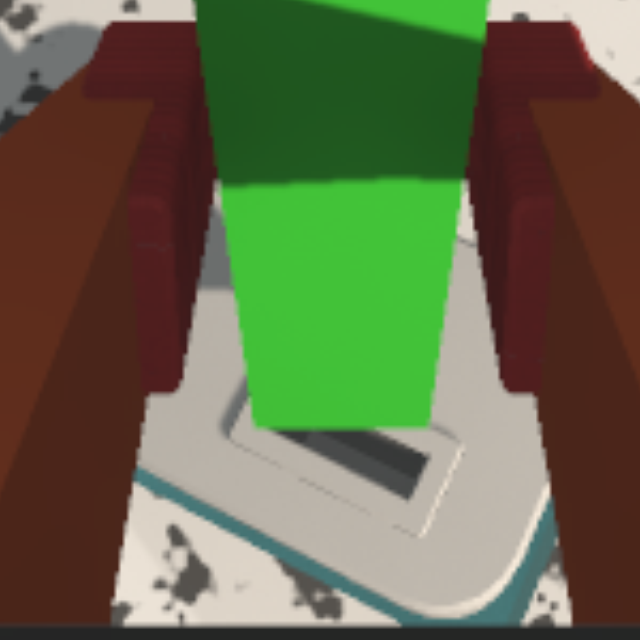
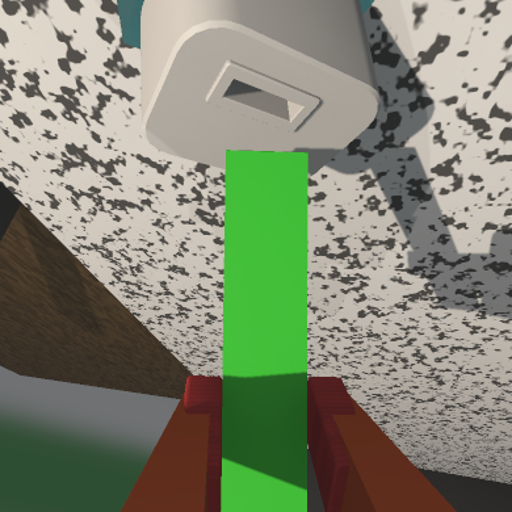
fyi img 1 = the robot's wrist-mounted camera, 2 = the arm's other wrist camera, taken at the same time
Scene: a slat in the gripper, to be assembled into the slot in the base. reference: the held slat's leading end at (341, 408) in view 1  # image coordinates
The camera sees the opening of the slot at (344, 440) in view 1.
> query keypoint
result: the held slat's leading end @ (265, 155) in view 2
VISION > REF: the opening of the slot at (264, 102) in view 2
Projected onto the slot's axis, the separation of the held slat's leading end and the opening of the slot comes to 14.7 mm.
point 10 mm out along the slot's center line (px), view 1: (337, 428)
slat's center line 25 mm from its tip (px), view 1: (341, 311)
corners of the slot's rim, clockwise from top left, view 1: (282, 383), (428, 455), (408, 499), (261, 425)
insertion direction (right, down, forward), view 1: [0.08, 0.39, 0.92]
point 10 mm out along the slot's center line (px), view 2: (267, 135)
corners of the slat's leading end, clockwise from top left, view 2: (225, 149), (307, 151), (303, 161), (225, 158)
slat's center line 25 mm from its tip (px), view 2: (264, 255)
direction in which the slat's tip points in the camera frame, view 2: [0.01, -1.00, 0.06]
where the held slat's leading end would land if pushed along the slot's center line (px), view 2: (260, 107)
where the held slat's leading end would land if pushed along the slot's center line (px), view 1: (350, 427)

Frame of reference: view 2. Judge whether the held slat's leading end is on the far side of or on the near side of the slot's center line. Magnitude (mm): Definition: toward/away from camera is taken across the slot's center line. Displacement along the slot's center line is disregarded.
1.3 mm to the far side

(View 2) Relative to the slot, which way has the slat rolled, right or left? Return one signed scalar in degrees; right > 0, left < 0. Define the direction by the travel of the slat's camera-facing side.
-27

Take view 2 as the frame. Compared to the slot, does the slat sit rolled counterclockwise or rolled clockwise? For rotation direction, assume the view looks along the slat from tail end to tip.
counterclockwise

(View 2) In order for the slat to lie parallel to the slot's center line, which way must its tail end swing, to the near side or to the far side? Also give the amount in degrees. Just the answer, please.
12° to the near side

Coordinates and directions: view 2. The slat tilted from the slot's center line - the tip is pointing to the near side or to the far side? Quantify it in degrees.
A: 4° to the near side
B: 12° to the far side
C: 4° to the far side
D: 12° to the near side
D

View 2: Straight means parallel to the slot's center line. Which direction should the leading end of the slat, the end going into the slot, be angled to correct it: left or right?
left

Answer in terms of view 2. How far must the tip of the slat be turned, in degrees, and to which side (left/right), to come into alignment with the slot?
7 degrees, left

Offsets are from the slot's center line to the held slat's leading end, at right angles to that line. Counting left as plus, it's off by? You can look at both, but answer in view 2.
1.1 mm

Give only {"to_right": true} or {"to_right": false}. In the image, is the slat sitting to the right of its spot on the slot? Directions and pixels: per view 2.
{"to_right": false}

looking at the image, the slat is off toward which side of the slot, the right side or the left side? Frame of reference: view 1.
the right side

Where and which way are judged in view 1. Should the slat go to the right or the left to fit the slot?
It should go to the left.

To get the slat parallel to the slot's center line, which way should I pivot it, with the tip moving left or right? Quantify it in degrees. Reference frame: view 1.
4° right

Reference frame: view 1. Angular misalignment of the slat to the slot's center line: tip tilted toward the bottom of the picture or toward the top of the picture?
down

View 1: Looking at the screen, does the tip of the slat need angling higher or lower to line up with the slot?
Higher
